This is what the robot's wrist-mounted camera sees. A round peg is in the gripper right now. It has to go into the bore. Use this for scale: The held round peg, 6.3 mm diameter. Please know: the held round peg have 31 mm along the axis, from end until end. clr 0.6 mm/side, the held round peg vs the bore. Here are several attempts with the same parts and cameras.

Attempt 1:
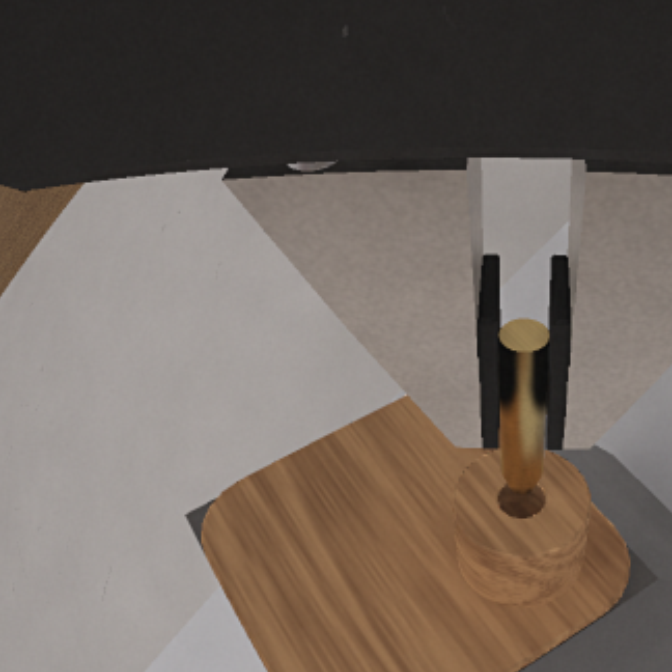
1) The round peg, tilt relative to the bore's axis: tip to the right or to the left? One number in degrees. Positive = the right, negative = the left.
0
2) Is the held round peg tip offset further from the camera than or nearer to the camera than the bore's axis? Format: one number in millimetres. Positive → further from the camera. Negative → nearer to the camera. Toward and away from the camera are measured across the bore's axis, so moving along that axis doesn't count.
0.0
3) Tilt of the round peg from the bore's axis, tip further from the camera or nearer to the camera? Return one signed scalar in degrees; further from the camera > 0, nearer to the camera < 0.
0
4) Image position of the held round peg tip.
(521, 484)
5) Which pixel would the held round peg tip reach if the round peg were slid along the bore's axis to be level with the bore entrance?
(521, 498)

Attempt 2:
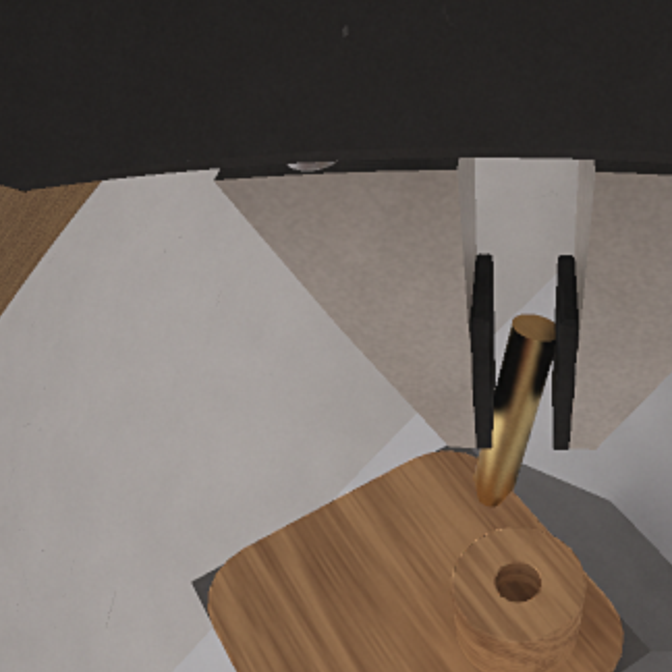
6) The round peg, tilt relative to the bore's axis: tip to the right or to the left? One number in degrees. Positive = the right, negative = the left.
-12
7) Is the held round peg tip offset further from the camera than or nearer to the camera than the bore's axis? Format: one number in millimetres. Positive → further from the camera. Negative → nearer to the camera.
+5.8
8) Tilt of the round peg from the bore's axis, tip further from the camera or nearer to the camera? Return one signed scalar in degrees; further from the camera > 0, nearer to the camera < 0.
-9
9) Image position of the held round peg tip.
(489, 497)
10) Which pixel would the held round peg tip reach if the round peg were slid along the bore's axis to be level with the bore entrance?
(491, 551)

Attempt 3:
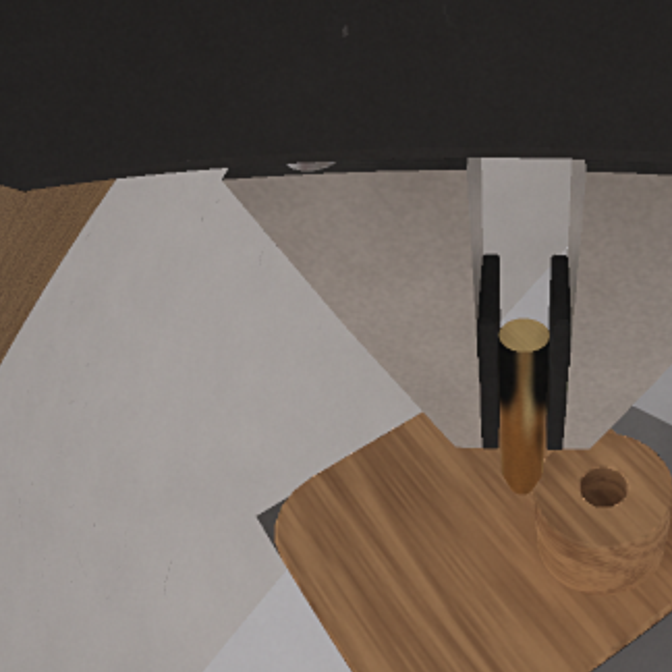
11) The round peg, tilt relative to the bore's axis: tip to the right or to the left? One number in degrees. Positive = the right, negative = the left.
-4
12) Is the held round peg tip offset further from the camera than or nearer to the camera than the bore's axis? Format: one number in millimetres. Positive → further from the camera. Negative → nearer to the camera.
-0.2
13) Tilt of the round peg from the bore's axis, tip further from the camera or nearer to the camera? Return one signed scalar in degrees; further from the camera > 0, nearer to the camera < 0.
-2
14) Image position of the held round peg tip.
(521, 484)
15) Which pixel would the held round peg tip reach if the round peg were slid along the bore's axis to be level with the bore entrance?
(522, 490)

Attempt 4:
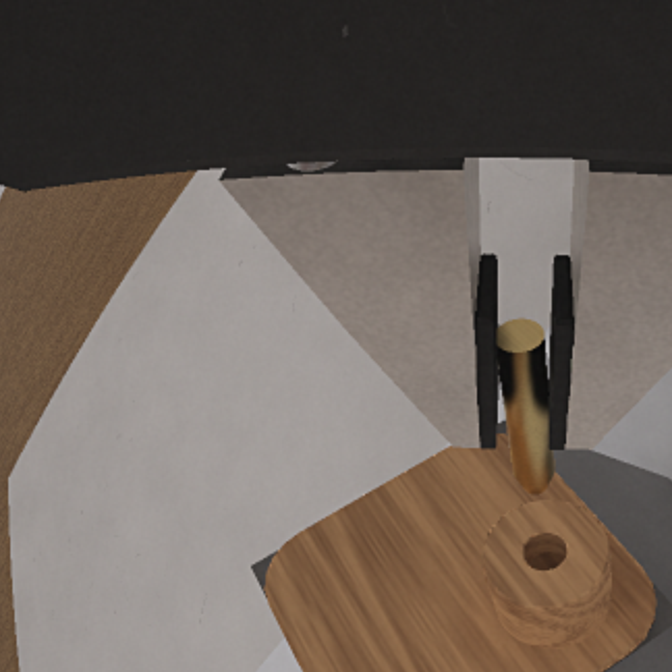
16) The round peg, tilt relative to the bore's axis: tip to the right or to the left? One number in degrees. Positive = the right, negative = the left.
-2
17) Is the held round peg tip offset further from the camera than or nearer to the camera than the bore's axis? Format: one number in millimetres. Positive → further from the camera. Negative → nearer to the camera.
+1.4
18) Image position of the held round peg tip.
(535, 484)
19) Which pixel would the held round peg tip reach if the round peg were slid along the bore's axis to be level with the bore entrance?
(546, 543)

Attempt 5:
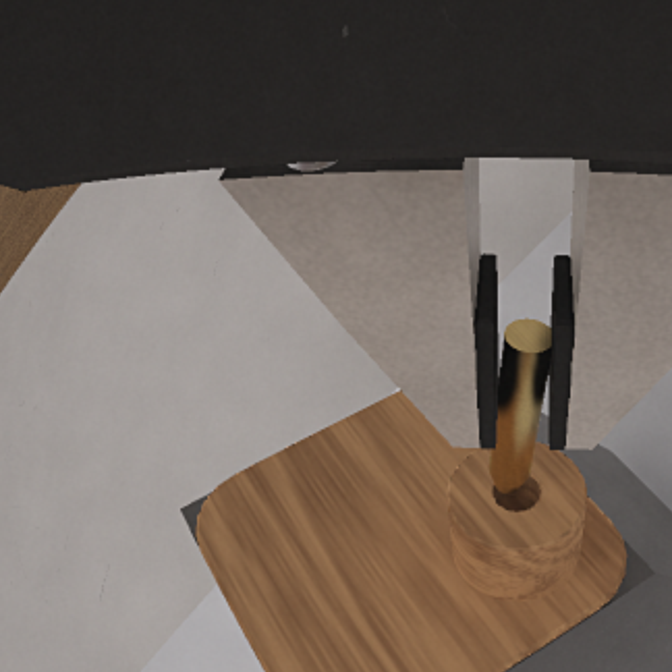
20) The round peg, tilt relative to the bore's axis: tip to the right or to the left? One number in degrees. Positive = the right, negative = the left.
-5
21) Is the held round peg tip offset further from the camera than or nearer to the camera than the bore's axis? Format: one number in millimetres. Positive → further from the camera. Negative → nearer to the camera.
-0.3
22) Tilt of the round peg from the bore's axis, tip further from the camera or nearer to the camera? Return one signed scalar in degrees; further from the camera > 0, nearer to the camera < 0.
0
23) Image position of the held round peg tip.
(507, 484)
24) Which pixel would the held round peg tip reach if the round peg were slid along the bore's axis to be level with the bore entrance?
(507, 492)

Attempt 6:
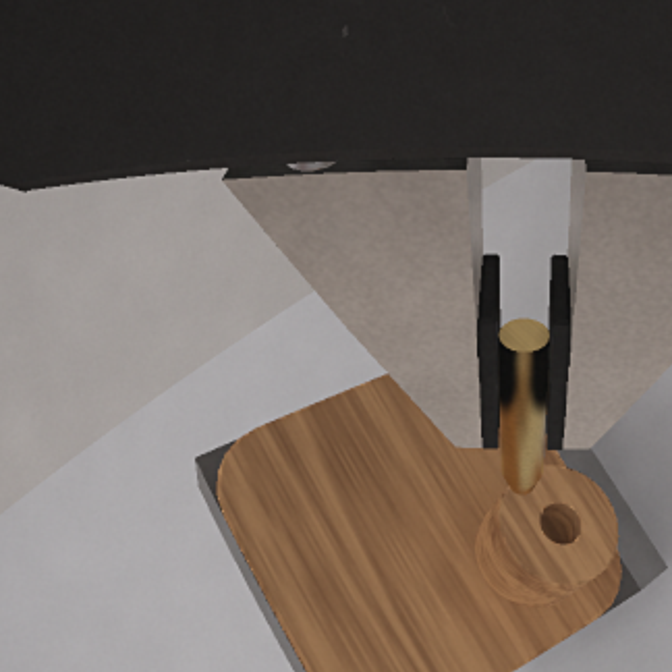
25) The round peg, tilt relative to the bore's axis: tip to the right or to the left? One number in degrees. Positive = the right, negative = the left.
+17
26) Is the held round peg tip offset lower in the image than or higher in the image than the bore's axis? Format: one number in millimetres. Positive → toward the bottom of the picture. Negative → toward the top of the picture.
-0.6
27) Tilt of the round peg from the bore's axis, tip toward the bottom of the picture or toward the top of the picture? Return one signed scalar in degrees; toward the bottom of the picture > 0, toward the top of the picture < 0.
+14
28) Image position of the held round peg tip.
(521, 484)
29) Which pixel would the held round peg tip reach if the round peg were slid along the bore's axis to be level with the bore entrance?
(498, 512)

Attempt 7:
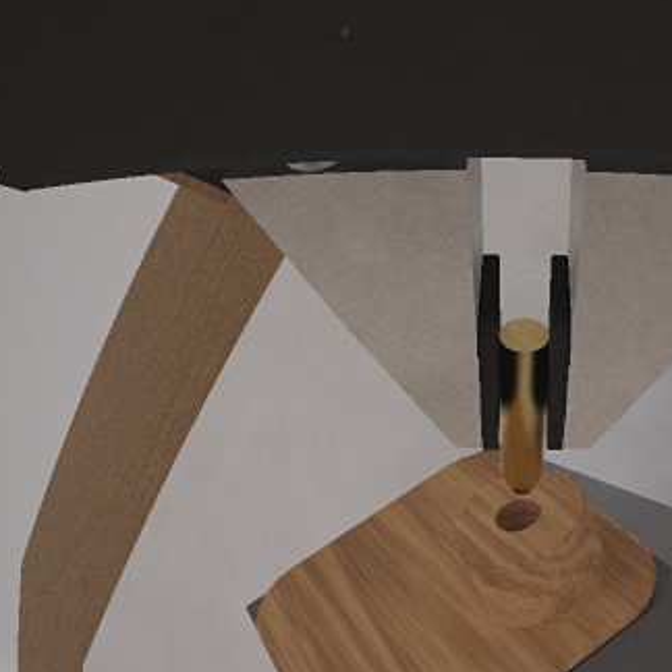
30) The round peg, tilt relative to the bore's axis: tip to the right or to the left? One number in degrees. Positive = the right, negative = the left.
-13
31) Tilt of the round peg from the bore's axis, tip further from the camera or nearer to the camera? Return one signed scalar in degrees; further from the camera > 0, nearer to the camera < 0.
+17
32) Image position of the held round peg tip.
(521, 484)
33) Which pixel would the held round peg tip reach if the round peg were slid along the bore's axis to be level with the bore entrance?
(531, 510)

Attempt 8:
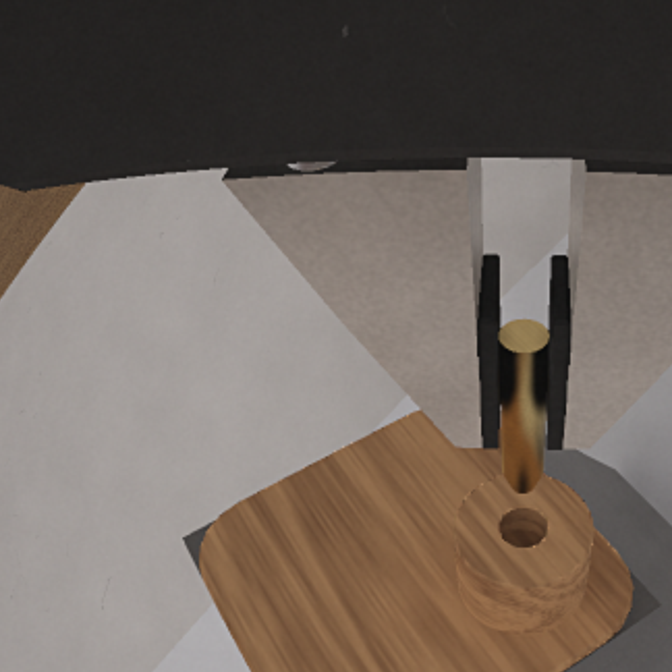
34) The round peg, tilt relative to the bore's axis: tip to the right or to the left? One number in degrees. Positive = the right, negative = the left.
0
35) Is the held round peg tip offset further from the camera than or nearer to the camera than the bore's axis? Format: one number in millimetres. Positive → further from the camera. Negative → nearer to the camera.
+4.8
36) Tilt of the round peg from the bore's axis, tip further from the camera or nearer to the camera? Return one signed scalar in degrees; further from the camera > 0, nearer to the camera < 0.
+1
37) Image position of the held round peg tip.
(522, 483)
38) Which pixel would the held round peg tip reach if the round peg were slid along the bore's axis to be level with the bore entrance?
(522, 501)
